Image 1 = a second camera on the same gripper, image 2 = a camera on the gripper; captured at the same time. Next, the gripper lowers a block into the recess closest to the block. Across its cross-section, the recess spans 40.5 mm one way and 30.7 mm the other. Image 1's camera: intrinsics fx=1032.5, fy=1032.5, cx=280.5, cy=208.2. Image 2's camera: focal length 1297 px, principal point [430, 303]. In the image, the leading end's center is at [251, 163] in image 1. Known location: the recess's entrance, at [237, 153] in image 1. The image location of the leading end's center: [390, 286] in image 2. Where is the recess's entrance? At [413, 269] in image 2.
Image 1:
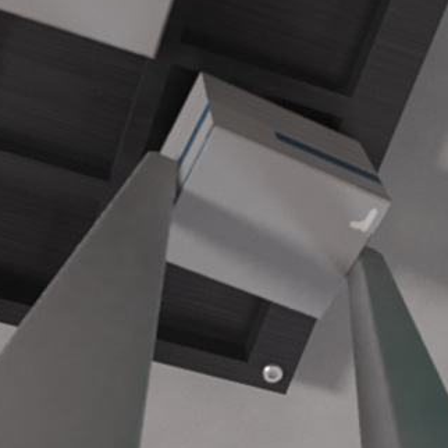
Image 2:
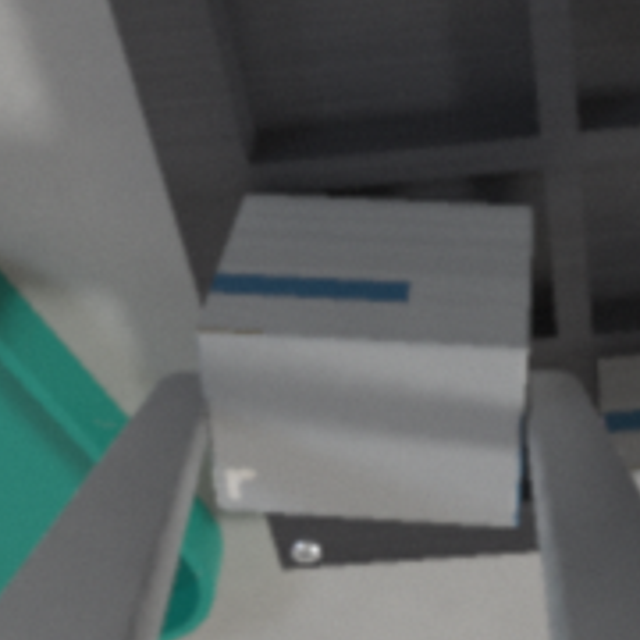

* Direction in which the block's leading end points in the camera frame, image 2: [0.08, -0.59, 0.80]
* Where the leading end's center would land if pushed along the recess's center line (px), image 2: [391, 270]
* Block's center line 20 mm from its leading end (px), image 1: [262, 202]
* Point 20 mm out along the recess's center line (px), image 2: [408, 359]
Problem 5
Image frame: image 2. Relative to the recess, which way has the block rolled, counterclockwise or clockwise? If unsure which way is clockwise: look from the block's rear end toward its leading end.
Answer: Clockwise
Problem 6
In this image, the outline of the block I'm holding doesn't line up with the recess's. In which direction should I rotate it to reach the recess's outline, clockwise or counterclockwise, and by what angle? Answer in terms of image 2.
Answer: Counterclockwise, 7°.
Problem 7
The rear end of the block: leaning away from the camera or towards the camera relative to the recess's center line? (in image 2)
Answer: Towards
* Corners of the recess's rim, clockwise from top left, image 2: [255, 195], [543, 167], [558, 337], [297, 359]
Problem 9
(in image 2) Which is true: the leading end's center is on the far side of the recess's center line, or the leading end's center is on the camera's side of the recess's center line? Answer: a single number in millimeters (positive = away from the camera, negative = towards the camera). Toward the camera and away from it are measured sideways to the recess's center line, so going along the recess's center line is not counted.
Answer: 0
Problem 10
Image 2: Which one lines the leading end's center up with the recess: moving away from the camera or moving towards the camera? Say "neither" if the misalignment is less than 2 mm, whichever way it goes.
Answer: neither
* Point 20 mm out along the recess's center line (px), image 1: [243, 185]
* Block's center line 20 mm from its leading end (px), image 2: [374, 374]
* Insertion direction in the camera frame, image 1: [-0.10, -0.38, 0.92]
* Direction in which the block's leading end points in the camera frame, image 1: [-0.14, -0.44, 0.89]
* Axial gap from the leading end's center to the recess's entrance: 4 mm
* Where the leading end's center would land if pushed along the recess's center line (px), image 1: [250, 158]
